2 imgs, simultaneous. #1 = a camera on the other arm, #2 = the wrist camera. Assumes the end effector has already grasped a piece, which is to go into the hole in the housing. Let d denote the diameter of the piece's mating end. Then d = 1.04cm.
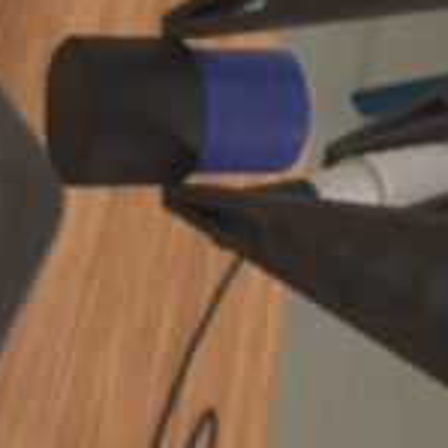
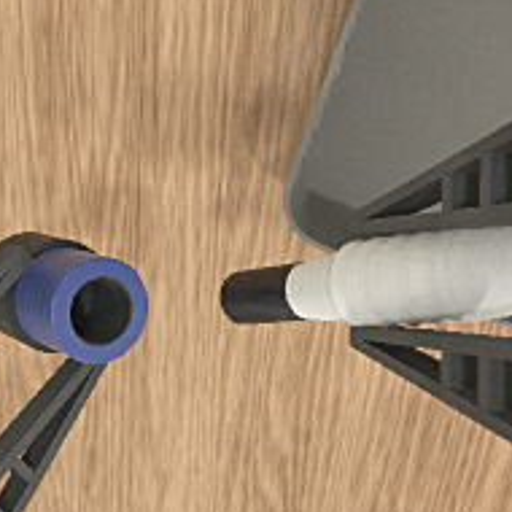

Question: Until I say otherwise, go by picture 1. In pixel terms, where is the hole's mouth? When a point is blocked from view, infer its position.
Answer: (278, 111)

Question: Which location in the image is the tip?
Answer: (220, 221)

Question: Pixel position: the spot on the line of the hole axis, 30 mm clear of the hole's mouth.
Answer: (444, 111)

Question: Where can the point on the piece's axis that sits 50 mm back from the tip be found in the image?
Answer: (423, 182)

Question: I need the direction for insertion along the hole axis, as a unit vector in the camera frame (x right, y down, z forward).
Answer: [-0.96, 0.00, -0.28]

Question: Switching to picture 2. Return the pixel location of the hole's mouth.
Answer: (102, 311)

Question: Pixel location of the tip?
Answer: (239, 298)

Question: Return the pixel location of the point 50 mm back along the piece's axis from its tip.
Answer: (448, 274)

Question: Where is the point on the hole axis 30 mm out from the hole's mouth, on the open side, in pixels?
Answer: (192, 343)

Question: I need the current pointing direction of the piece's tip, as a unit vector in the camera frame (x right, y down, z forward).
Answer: [-0.60, 0.09, 0.79]

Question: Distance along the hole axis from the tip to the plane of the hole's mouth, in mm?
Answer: 1.2 mm

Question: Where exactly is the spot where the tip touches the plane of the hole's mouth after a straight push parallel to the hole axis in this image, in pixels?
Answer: (236, 297)

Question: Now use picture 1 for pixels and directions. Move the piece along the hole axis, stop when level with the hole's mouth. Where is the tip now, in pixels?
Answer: (214, 222)

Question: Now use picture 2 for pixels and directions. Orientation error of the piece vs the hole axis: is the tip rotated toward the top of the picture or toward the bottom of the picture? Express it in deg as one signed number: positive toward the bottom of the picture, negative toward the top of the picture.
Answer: 13

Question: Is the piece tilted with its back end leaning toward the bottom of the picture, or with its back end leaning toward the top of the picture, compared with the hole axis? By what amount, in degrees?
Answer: Up, 13°

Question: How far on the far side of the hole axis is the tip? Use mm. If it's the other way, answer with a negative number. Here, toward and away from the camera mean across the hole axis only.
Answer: 27.2

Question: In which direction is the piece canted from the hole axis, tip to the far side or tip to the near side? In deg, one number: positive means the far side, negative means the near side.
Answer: 0

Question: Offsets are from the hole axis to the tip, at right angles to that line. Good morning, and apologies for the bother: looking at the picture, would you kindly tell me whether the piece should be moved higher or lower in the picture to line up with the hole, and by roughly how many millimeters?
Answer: Lower, by 9.5 mm

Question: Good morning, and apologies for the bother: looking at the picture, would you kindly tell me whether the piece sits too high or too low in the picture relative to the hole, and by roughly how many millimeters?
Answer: Too high, by 9.5 mm
